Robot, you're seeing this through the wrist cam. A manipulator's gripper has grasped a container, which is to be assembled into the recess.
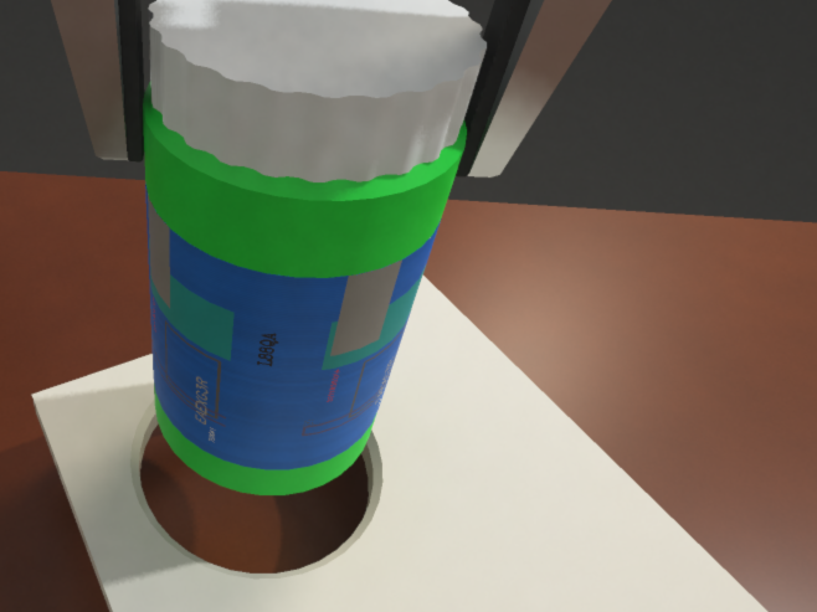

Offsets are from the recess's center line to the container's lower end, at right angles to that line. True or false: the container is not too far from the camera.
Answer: False
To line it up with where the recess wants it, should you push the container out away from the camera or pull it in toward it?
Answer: Pull in
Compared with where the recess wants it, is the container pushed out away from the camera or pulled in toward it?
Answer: Pushed out
